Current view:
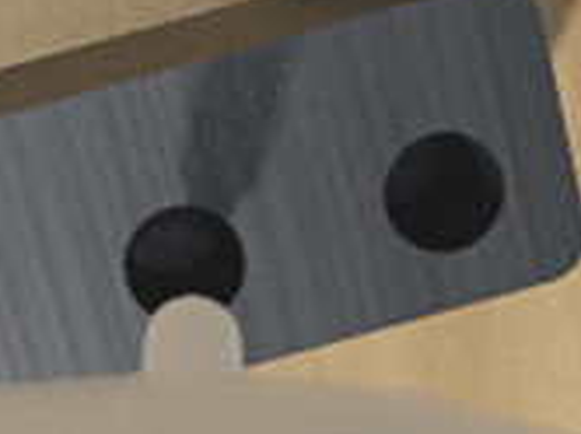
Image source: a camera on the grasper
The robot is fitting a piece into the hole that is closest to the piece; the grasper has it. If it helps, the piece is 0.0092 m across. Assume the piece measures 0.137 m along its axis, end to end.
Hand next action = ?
Tilt the piece's tail end 5° right, pivoting on its leading end. Move the piece 2 mm up in the image. Then guide it straight in.
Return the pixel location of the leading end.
(192, 296)
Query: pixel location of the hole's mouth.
(184, 265)
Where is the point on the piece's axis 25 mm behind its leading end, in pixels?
(192, 354)
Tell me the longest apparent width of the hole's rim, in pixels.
123 px
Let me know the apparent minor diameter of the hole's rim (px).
120 px
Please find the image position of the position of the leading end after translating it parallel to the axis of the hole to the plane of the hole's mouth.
(189, 288)
